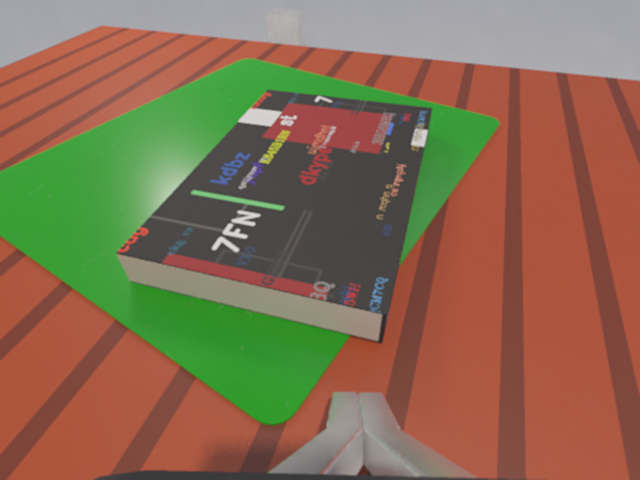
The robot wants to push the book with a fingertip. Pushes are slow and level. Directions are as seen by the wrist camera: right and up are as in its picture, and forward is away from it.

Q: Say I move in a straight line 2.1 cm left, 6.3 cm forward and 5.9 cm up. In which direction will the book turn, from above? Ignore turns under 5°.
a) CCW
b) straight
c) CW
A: b

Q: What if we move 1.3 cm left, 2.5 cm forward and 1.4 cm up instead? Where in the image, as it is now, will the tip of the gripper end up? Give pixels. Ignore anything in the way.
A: (323, 354)
